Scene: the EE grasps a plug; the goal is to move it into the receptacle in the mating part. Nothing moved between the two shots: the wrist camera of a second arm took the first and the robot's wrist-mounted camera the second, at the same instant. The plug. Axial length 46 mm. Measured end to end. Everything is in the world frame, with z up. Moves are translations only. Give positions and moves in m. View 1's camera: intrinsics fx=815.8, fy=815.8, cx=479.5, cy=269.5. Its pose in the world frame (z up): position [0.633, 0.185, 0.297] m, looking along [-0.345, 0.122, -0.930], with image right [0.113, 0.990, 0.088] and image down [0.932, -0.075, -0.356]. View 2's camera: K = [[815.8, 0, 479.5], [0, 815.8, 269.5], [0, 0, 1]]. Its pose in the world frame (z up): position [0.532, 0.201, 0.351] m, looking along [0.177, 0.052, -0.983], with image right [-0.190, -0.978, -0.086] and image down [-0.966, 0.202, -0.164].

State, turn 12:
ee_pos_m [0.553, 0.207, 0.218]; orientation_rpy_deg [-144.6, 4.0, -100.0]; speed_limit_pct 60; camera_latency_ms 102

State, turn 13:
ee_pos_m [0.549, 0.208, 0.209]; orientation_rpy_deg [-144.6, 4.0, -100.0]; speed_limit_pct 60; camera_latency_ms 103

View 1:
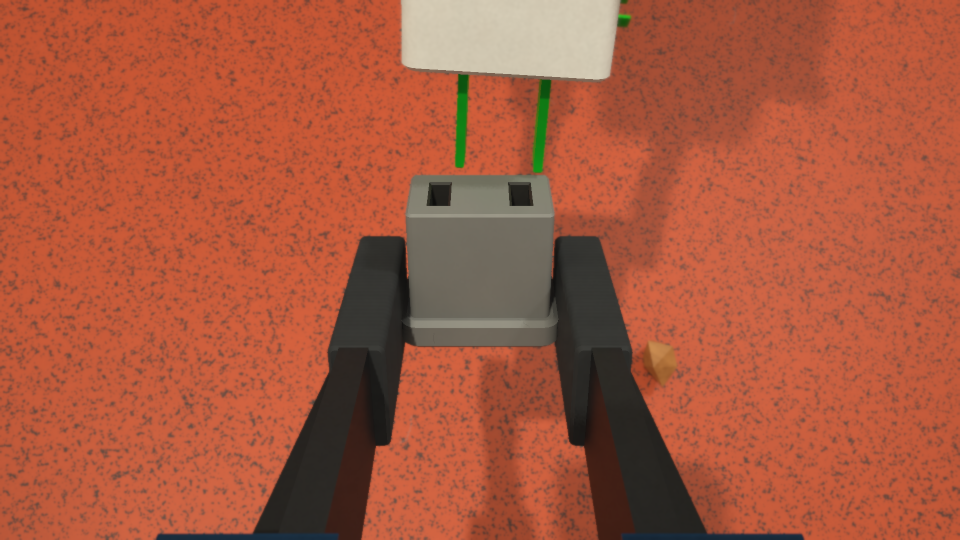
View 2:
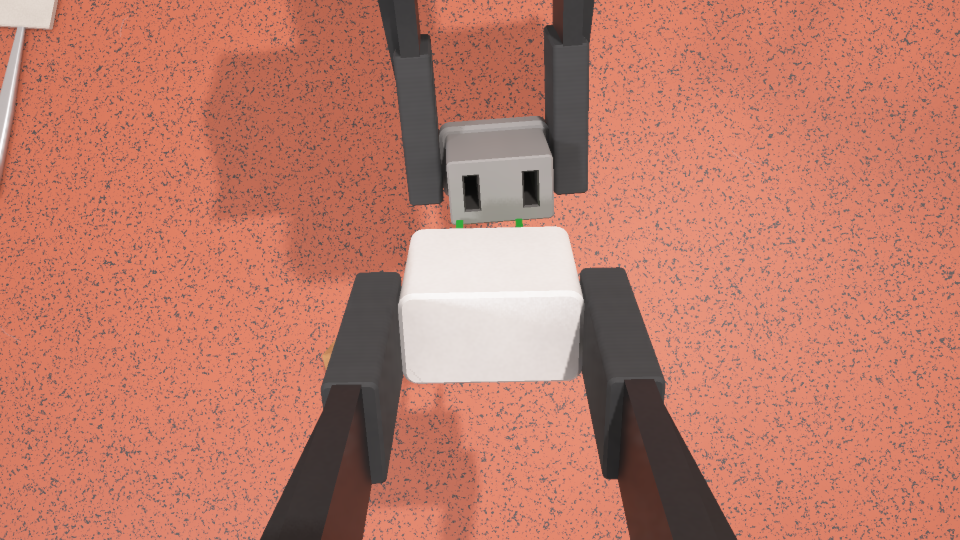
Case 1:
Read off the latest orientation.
[-144.6, 4.0, -100.0]
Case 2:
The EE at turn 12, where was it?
[0.553, 0.207, 0.218]
